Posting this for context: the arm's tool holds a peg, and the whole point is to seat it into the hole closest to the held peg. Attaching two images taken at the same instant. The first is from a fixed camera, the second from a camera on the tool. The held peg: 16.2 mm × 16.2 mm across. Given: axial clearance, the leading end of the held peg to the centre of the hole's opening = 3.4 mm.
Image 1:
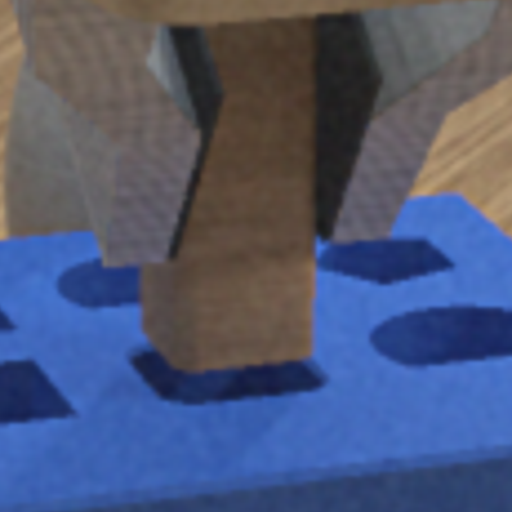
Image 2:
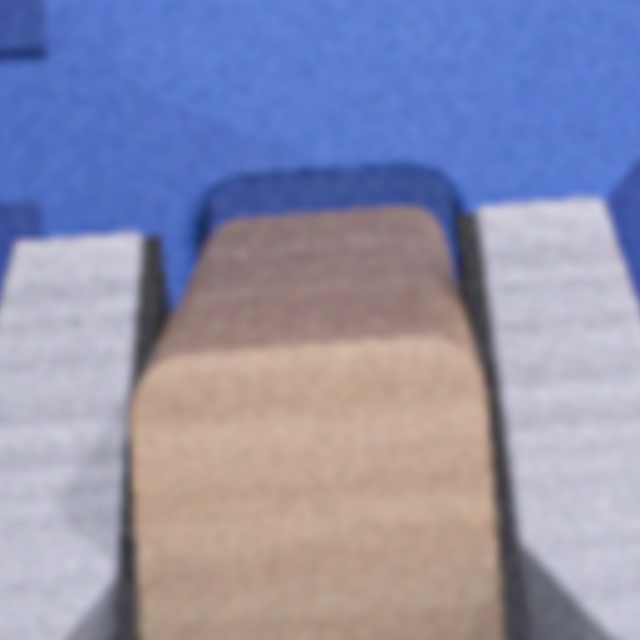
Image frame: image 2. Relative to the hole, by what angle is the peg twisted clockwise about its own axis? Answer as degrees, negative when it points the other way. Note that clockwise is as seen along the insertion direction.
0
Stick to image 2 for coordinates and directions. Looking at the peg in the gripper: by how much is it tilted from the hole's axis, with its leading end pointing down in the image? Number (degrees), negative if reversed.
0
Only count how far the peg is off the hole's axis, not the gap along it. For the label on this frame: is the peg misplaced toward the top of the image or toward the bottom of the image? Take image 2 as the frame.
Bottom
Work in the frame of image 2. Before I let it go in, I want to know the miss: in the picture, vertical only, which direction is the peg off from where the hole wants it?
Down
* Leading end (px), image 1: (226, 340)
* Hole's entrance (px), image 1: (226, 367)
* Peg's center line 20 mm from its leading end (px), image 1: (227, 167)
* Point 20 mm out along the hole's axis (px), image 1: (227, 194)
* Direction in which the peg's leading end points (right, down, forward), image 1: [-0.01, 0.97, 0.26]
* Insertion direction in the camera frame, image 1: [-0.01, 0.97, 0.26]
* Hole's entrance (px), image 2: (332, 315)
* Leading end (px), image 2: (329, 338)
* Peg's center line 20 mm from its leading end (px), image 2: (324, 408)
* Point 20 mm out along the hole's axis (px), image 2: (328, 380)
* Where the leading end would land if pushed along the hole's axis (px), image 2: (330, 328)
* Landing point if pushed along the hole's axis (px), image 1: (226, 370)
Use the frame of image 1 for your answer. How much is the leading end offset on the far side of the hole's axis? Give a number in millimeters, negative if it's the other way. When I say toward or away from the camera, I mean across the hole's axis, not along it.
-0.8
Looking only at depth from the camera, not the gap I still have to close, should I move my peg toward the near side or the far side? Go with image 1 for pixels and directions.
Toward the far side.
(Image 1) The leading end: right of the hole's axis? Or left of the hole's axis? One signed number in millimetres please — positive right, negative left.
0.1
